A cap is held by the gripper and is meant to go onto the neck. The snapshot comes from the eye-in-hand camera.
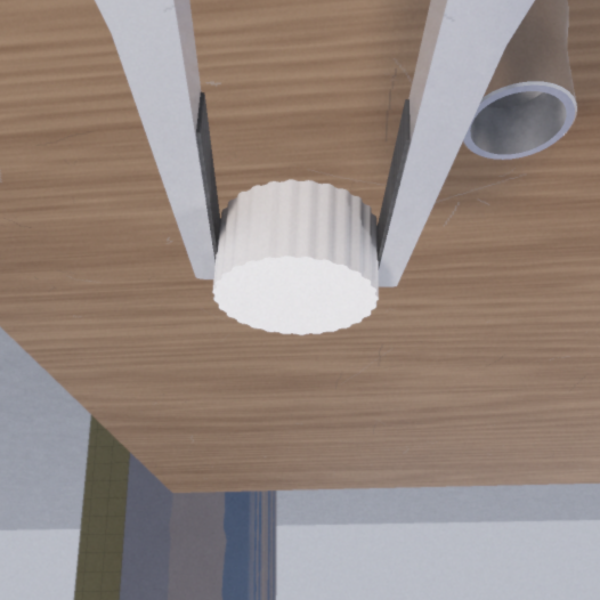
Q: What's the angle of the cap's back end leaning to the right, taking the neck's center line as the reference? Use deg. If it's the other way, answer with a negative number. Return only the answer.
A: -3
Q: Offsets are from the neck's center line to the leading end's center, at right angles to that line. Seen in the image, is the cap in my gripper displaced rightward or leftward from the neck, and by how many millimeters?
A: Leftward, 40 mm
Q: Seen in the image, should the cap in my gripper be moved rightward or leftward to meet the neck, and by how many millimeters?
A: Rightward, 40 mm
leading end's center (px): (298, 228)
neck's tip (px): (517, 124)
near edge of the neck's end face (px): (522, 86)
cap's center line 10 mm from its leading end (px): (296, 278)
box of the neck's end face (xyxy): [462, 85, 574, 159]
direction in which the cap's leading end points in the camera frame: [0.05, -0.93, 0.35]
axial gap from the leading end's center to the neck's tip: 22 mm
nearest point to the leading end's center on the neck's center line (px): (531, 225)
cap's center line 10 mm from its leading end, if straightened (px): (298, 278)
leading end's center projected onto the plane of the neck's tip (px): (297, 128)
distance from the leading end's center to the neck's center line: 41 mm
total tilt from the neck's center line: 3°
